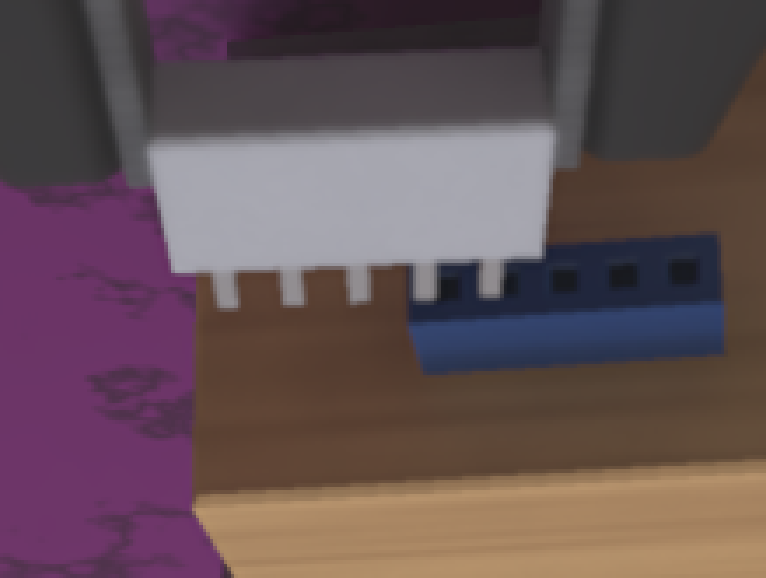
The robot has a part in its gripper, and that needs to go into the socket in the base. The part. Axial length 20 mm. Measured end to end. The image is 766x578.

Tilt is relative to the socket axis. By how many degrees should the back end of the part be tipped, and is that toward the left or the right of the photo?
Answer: 8°, toward the left.
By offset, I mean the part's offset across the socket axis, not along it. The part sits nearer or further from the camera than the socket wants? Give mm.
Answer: Nearer, 4.2 mm.
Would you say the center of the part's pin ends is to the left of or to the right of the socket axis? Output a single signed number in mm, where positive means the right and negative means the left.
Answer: -11.3
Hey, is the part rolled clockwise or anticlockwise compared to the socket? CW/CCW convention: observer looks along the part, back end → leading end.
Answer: anticlockwise
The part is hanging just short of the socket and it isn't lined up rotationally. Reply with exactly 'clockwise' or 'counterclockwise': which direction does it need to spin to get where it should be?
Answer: clockwise
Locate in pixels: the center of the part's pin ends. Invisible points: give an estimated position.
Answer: (359, 293)
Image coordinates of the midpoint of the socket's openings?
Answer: (562, 278)
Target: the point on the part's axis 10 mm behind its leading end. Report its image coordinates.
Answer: (354, 200)
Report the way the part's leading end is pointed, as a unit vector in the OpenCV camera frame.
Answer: [-0.01, 0.32, 0.95]
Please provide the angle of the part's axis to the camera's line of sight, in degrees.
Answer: 27°
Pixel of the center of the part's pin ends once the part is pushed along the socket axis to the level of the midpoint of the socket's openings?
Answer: (392, 388)
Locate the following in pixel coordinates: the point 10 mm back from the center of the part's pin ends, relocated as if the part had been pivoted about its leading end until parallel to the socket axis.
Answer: (327, 202)
